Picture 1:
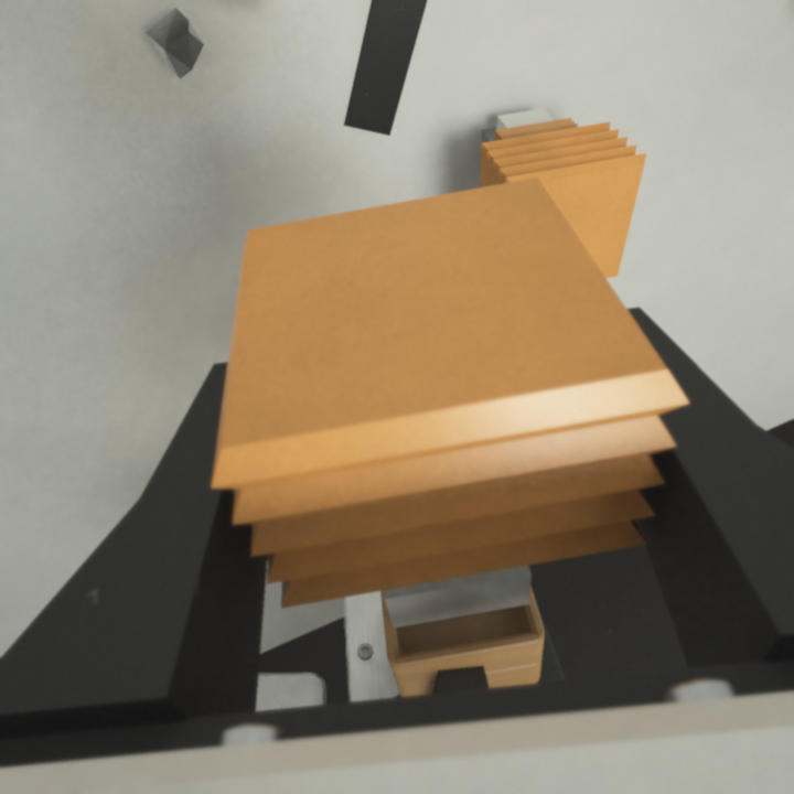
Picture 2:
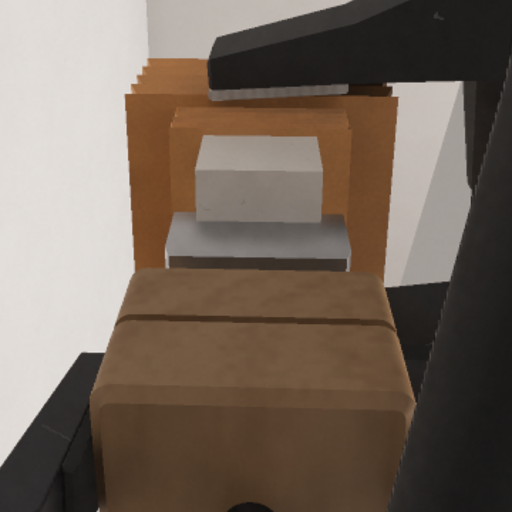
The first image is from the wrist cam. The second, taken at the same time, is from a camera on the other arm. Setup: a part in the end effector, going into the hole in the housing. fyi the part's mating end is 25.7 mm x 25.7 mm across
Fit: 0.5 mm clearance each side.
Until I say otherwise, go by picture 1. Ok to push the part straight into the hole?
Yes. It's lined up and straight, so push it straight in.

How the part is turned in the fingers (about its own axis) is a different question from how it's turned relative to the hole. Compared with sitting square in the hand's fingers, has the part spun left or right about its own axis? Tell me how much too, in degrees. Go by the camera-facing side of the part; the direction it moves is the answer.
right, 4°
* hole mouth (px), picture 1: (452,580)
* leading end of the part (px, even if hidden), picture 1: (449,558)
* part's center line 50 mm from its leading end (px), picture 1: (425,381)
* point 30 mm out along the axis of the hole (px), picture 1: (442,498)
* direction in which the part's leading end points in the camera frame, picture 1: [0.13, 0.70, 0.70]
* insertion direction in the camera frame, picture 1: [0.13, 0.70, 0.70]
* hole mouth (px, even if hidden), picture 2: (255,374)
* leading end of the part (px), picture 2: (256,333)
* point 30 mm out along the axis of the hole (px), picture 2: (258,261)
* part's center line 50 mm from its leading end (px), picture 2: (260,191)
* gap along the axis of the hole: 9.1 mm
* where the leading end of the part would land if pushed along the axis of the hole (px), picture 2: (255,373)
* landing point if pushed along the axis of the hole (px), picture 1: (452,580)
